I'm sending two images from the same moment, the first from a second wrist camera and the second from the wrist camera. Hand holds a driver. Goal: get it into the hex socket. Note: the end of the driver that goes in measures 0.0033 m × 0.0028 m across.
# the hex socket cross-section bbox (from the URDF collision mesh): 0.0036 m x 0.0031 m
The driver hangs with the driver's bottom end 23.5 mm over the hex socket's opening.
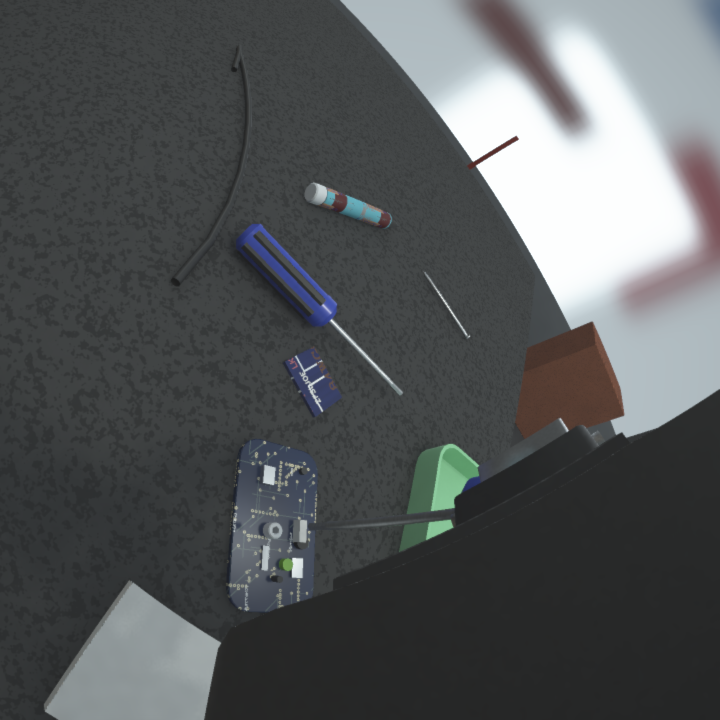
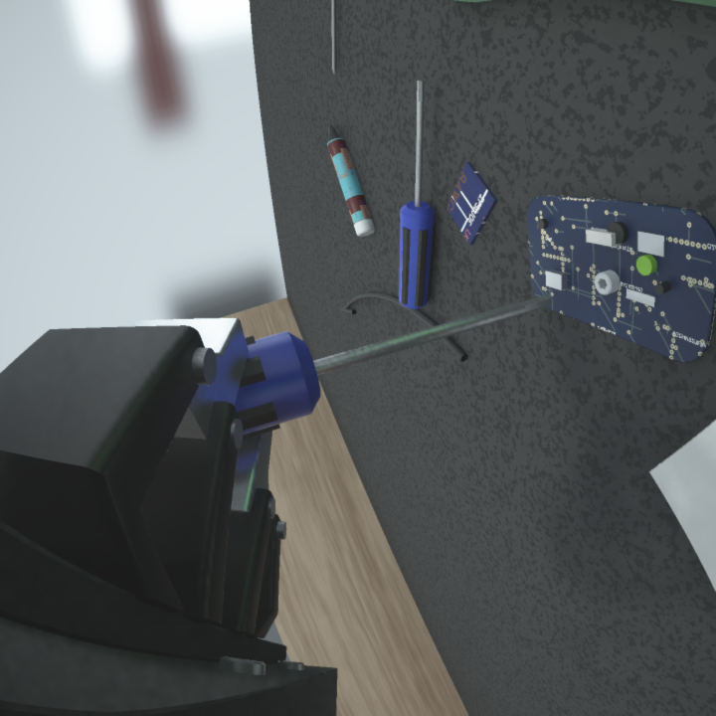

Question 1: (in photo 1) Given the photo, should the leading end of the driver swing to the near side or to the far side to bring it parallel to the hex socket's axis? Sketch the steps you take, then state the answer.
If it were straight, the driver would be seen about 38° from end-on
It's seen about 40° from end-on
Its rear end leans 40 - 38 = 2° to the far side, so its leading end points to the near side
=> Far side
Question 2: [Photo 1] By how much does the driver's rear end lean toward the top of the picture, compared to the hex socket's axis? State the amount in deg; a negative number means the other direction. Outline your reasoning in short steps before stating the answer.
Leading end at (310, 526)
50 mm back along its center line: (420, 517)
If it were straight, that would be at (417, 517)
The difference has a component of 0.8 px toward the bottom of the picture
At about 3.33 px/mm, that's 0.8 / 3.33 = 0.2 mm
Its rear end leans asin(0.2 / 50) = 0° that way
=> 0
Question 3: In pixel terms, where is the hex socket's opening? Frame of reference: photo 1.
(276, 530)
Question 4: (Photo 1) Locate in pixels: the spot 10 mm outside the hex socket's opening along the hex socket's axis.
(289, 530)
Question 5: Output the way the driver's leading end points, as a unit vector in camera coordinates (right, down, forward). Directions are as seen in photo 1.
[-0.73, 0.32, 0.61]
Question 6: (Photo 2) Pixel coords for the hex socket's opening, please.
(602, 284)
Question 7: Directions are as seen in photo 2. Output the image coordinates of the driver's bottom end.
(548, 300)
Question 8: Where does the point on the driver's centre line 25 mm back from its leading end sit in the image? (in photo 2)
(475, 321)
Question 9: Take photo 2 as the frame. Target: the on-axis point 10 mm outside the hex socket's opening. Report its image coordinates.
(582, 291)
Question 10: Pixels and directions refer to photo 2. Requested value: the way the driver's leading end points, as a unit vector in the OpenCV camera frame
[0.93, -0.27, 0.24]
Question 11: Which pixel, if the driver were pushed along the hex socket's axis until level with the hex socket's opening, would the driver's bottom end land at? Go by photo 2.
(599, 283)
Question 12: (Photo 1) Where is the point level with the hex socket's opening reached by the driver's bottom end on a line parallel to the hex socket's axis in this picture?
(276, 528)
